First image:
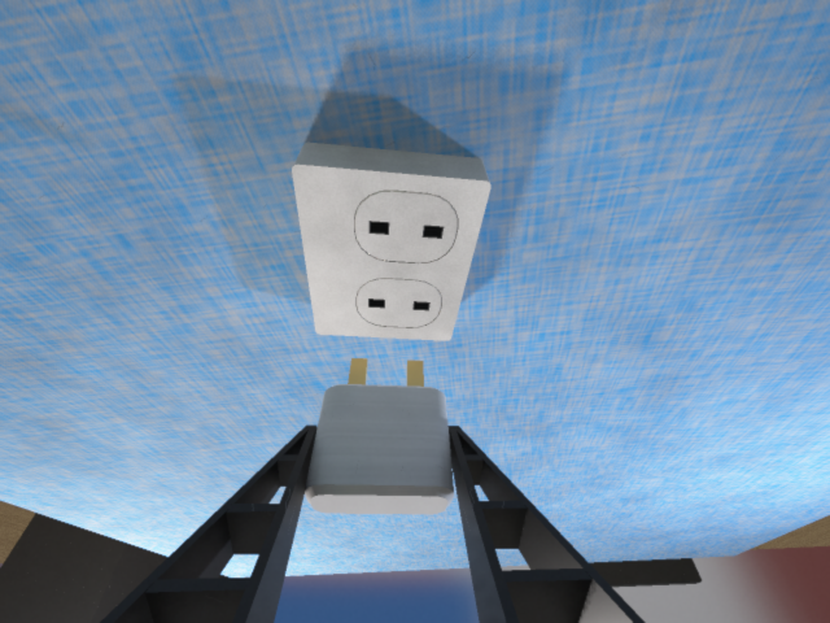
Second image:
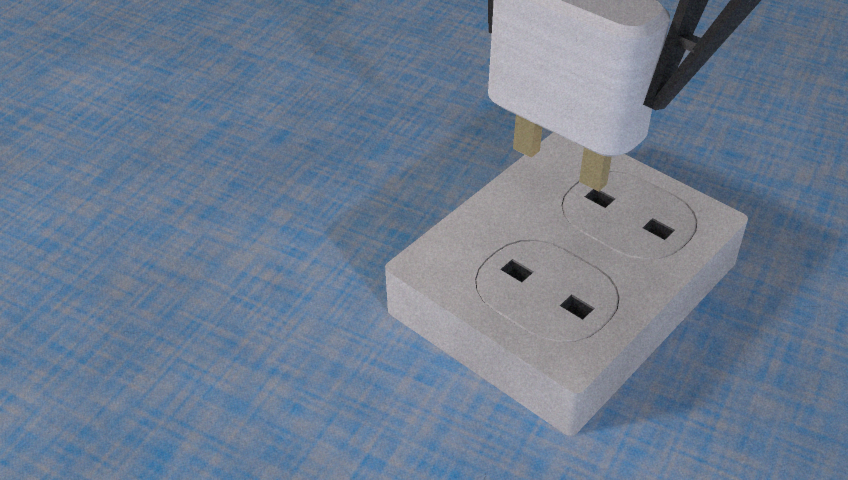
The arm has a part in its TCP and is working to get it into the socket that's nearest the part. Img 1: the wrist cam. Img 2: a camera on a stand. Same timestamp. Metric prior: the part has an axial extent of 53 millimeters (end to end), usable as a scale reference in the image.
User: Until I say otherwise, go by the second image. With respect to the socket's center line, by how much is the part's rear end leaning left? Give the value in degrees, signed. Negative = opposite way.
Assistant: -1
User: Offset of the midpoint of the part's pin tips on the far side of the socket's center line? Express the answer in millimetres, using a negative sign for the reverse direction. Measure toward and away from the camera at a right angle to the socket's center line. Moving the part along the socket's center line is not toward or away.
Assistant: 8.3
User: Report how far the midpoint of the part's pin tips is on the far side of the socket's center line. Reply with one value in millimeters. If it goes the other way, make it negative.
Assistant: 8.3
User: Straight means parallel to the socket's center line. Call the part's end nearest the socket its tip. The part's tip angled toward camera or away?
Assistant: toward
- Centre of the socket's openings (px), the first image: (399, 304)
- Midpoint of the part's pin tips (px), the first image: (387, 361)
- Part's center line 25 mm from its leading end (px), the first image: (384, 417)
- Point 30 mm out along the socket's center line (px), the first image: (398, 353)
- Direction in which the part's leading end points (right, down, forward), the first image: [-0.01, -0.69, 0.73]
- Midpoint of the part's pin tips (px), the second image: (558, 167)
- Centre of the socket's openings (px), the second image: (546, 288)
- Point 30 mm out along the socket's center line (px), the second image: (554, 213)
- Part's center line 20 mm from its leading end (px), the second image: (566, 106)
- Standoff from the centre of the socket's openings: 39.6 mm
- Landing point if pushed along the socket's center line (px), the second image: (548, 268)
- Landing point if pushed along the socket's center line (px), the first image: (390, 293)
